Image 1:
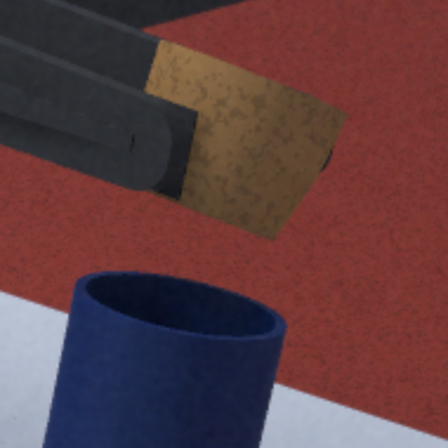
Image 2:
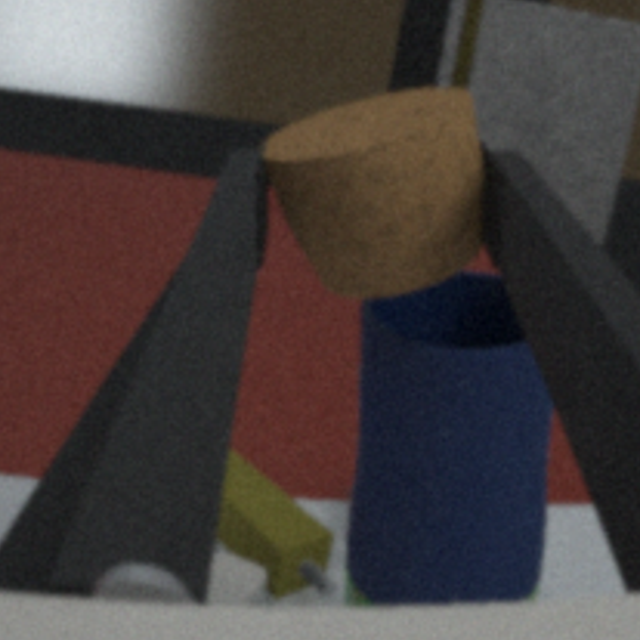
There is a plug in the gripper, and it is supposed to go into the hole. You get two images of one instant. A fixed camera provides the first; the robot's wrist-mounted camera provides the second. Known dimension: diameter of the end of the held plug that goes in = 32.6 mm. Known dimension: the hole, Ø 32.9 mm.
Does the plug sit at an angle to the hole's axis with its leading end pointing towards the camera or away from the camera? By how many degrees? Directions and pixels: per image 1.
towards, 12 deg
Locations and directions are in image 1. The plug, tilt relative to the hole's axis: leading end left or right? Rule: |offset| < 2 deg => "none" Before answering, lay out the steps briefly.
Leading end at (200, 211)
20 mm back along its center line: (245, 100)
If it were straight, that would be at (225, 96)
The difference has a component of 20.1 px right
At about 5.9 px/mm, that's 20.1 / 5.9 = 3.4 mm
Its back end leans asin(3.4 / 20) = 10° that way, so its leading end points left
Final answer: left
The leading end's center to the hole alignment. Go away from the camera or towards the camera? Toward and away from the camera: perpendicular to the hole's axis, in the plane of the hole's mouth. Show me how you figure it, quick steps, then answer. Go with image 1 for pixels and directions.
Image 1: leading end at (200, 211), hole at (181, 304)
Image 2: leading end at (401, 260), hole at (462, 308)
Let g be the gap along the axis, d the offset away from image 1's camera, and s the offset to the right in image 1
s ≈ 0.0 mm
In image 1 it looks 16.1 mm out along the axis: 0.97 g + 0.25 d = 16.1
In image 2 it looks -10.4 mm across the axis (right is positive): -0.69 d - 0.72 s = -10.4
Solving: g = 12.7 mm, d = 15.1 mm
Final answer: towards
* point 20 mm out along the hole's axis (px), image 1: (205, 188)
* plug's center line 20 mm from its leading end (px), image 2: (371, 146)
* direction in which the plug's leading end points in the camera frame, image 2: [0.26, 0.92, 0.28]
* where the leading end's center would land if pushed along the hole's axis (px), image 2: (399, 331)
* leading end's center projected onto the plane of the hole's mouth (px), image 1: (185, 283)
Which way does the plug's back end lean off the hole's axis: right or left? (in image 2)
left
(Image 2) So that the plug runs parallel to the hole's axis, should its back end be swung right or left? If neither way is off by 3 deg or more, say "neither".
right
